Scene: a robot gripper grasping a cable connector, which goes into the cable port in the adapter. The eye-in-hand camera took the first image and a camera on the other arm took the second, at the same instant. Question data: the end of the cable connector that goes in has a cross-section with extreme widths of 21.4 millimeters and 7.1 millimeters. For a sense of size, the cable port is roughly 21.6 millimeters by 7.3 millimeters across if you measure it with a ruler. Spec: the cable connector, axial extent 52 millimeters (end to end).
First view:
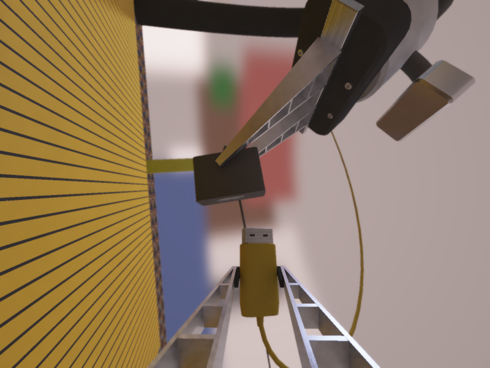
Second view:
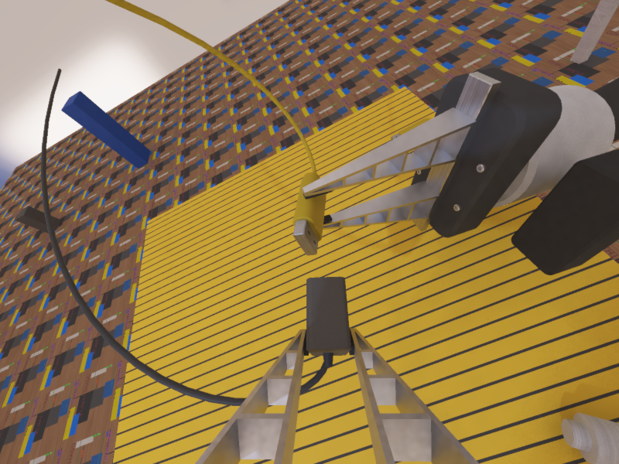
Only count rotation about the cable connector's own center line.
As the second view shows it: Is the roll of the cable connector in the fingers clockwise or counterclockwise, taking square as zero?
Counterclockwise
